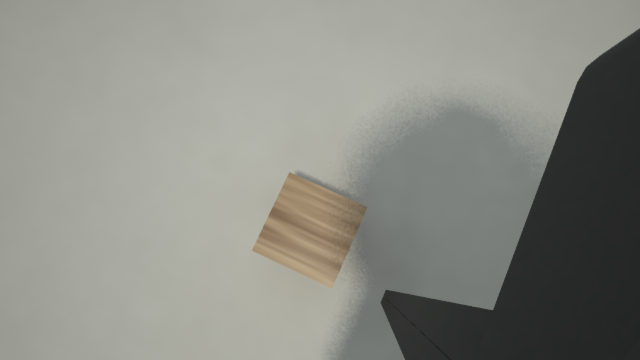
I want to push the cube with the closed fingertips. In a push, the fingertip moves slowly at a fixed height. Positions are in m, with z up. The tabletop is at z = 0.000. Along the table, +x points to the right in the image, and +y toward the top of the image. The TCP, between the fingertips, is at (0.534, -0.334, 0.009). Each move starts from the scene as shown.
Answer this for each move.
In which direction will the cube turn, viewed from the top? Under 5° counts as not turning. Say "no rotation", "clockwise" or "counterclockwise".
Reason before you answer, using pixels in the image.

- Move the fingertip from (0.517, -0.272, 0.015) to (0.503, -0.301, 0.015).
Center of mass: (311, 230)
Path: (360, 171) to (333, 233)
Looking along the push, its line passes 0.010 m left of the center of mass.
Pushing on the left turns it clockwise.
Answer: clockwise

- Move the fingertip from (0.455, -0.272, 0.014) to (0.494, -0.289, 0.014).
Center of mass: (311, 230)
Path: (235, 172) to (314, 208)
Looking along the push, its line passes 0.010 m left of the center of mass.
Pushing on the left turns it clockwise.
Answer: clockwise
